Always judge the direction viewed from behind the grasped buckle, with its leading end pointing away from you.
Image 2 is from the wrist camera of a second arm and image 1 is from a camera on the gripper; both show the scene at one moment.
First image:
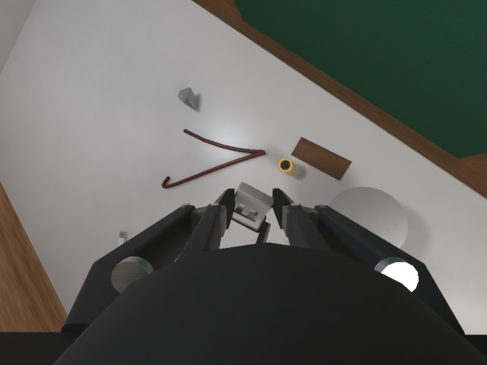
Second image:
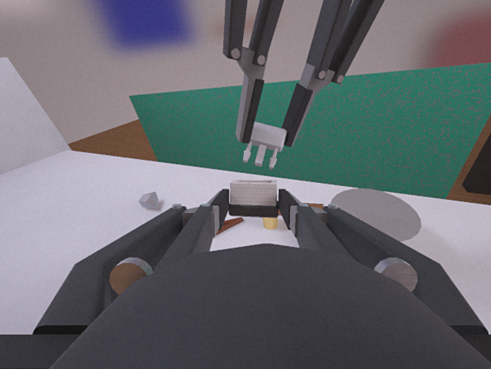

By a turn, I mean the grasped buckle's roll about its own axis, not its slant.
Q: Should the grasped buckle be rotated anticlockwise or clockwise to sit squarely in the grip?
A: Anticlockwise
